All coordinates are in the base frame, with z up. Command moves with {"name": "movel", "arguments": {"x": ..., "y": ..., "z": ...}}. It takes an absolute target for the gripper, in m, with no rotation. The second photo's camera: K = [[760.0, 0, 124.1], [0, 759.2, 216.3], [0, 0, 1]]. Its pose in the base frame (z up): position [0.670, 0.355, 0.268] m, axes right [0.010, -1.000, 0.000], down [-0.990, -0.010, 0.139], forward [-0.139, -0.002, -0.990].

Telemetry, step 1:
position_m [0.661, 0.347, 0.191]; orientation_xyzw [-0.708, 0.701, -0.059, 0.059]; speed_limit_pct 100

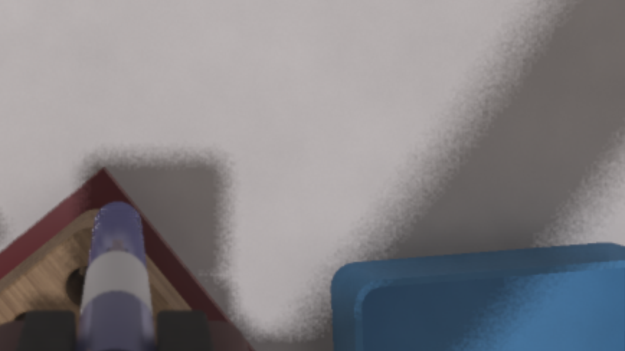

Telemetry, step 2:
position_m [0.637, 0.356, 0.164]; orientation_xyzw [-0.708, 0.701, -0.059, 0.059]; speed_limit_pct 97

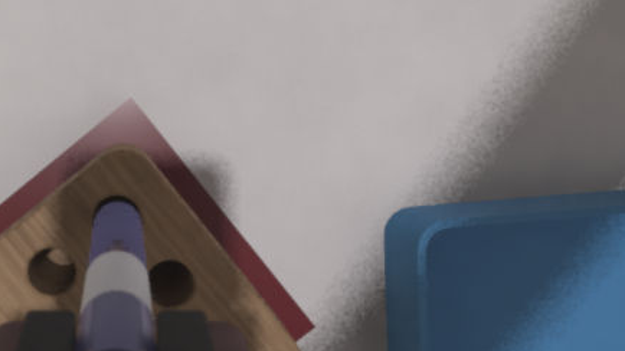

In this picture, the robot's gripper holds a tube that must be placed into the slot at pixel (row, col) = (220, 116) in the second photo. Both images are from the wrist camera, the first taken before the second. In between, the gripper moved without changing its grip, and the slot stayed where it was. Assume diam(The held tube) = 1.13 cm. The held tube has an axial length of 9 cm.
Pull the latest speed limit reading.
97%
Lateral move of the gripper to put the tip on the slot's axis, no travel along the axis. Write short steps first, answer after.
Now at [0.637, 0.356, 0.164]
Move by [-0.001, 0.000, 0.000]
x: 0.637 - 0.001 = 0.636
y: 0.356 + 0.000 = 0.356
z: 0.164 + 0.000 = 0.164
Final answer: {"name": "movel", "arguments": {"x": 0.636, "y": 0.356, "z": 0.164}}
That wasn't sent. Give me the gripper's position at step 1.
[0.661, 0.347, 0.191]
